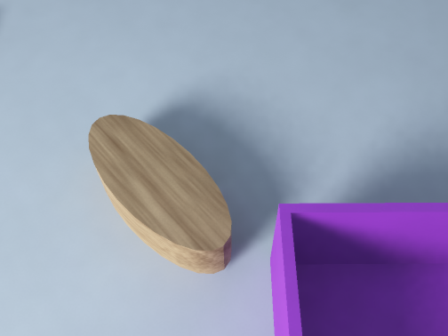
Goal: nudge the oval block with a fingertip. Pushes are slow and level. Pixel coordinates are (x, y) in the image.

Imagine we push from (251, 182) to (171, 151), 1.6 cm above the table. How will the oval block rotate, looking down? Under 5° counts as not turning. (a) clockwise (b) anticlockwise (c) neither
b

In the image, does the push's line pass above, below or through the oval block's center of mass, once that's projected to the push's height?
Above it
